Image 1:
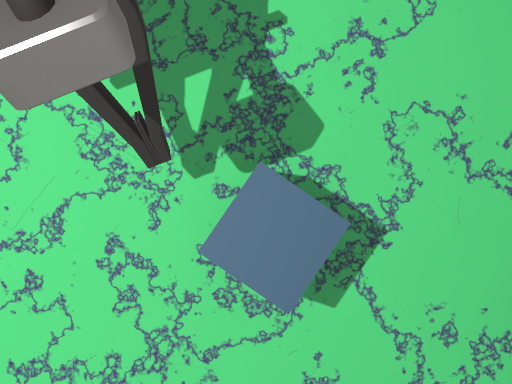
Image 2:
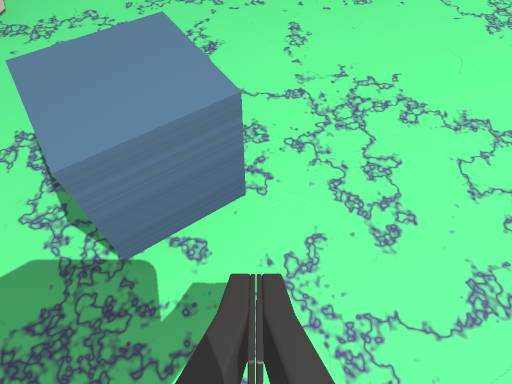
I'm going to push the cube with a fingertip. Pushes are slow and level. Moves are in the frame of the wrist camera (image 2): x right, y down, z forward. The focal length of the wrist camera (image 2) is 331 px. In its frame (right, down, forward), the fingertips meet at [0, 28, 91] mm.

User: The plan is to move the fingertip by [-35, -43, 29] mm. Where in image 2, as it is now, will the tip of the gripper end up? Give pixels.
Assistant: [158, 153]

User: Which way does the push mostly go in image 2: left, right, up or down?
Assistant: up

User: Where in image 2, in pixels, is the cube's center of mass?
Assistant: [143, 137]

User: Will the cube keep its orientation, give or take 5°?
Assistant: Yes
